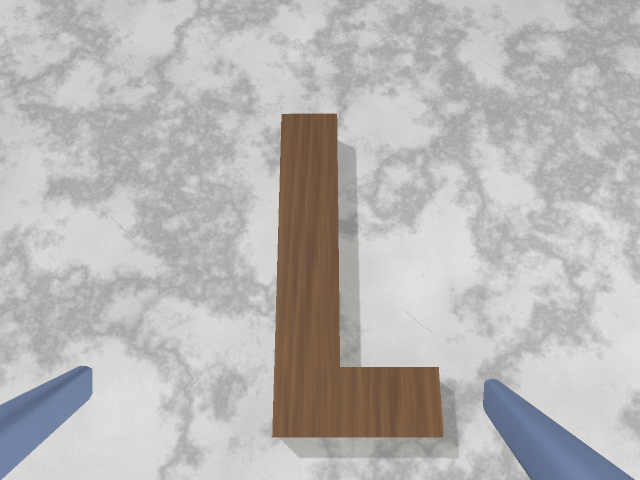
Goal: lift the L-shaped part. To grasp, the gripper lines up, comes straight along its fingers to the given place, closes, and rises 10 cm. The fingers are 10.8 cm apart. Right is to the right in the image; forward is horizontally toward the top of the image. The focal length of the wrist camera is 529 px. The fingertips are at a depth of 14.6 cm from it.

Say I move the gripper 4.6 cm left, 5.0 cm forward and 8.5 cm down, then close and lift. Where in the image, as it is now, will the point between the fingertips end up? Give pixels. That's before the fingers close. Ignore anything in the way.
[201, 287]

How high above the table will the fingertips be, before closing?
1.3 cm

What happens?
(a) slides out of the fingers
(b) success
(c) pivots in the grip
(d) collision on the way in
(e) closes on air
d
